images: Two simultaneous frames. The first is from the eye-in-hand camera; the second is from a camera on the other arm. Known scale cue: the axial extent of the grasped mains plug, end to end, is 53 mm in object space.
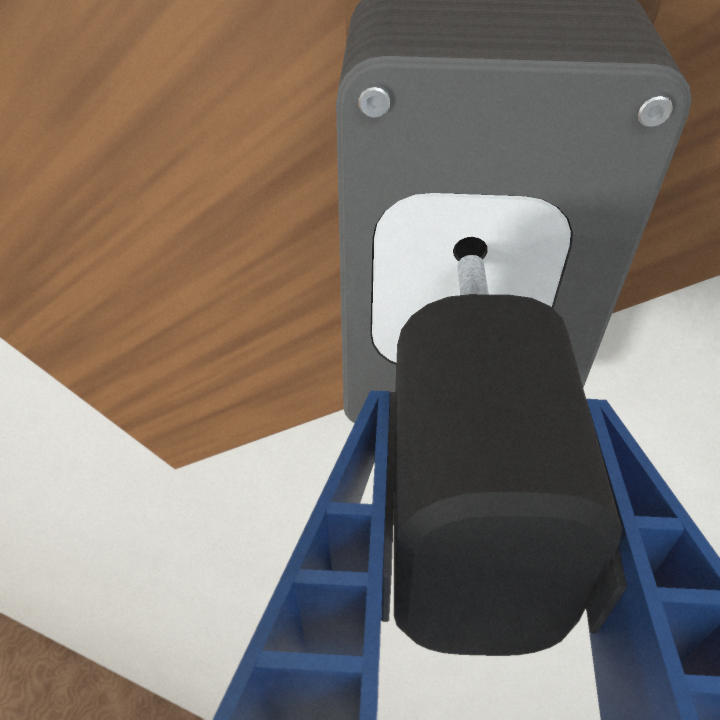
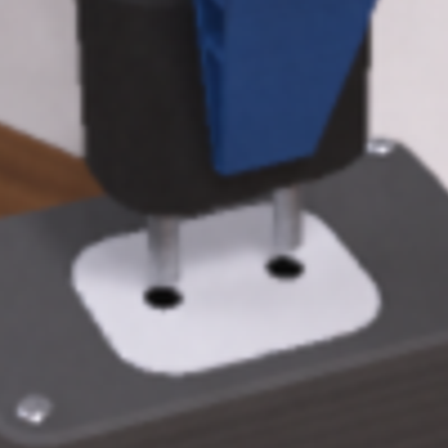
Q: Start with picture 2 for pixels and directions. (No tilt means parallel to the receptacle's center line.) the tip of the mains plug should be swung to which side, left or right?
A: left
